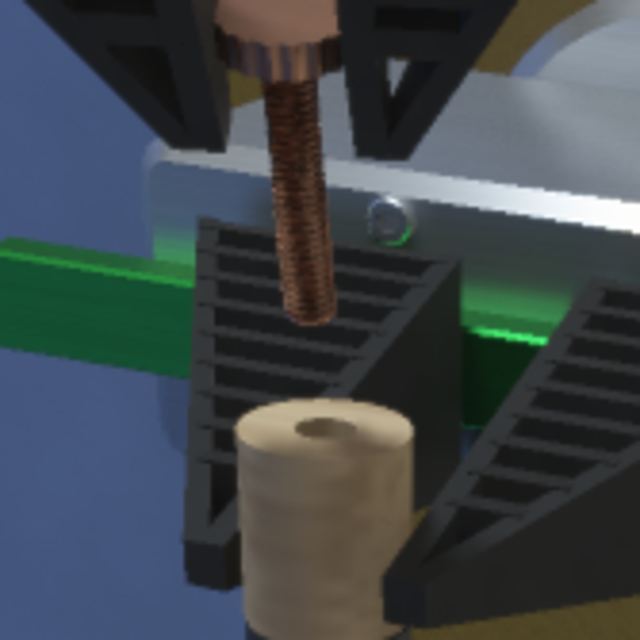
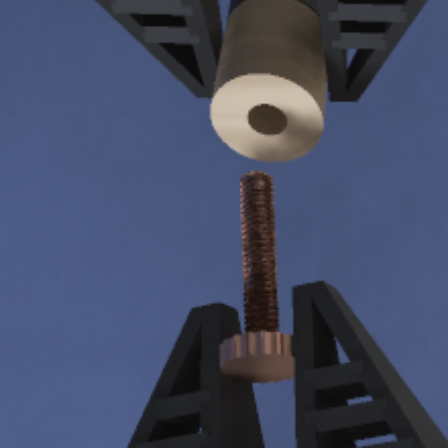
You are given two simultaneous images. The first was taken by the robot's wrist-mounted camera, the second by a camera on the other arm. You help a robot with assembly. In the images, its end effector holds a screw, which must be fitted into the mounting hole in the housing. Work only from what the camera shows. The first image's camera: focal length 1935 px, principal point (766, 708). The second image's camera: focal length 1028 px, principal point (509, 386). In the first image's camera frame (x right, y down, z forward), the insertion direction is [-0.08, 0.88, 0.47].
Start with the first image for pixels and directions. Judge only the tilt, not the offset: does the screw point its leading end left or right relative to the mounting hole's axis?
Right

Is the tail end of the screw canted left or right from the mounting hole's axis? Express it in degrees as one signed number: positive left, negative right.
3.1

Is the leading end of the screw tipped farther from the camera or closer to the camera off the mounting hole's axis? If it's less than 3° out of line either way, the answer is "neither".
Farther

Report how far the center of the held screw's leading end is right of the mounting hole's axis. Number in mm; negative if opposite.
-0.9

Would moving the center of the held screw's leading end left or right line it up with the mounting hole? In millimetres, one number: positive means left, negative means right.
-0.9

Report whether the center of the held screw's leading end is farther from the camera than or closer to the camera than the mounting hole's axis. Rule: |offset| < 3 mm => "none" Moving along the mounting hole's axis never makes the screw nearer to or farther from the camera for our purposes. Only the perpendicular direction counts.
none
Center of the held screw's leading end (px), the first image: (310, 312)
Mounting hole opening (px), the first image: (325, 428)
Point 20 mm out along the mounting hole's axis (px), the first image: (319, 177)
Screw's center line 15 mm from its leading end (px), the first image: (294, 137)
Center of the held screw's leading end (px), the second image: (256, 178)
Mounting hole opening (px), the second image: (267, 119)
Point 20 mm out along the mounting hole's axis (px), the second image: (252, 234)
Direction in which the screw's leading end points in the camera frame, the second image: [-0.11, -0.94, 0.32]
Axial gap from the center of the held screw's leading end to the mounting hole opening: 9.7 mm
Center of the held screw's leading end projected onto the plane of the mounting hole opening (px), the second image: (263, 125)
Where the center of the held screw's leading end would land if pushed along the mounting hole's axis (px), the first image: (313, 431)

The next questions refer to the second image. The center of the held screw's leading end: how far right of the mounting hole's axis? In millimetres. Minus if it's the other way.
-0.3

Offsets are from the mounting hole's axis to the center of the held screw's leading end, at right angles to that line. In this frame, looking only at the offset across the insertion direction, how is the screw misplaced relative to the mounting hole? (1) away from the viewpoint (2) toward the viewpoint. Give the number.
1
